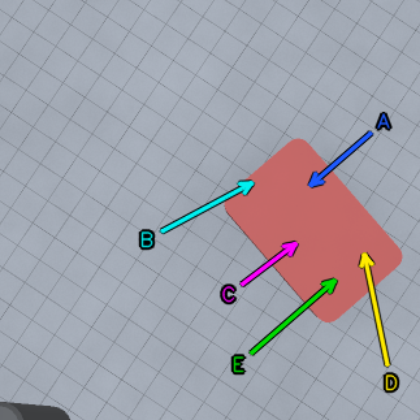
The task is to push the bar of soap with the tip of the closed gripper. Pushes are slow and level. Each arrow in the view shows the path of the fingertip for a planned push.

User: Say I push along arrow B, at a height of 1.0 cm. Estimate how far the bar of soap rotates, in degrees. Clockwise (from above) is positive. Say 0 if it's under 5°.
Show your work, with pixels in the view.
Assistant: The push goes from (162, 231) to (251, 183).
In the view, it goes mostly right.
The center of mass is at (311, 230).
The push's line passes above the center of mass.
Pushing right, above the center of mass, turns it clockwise.
Answer: 17
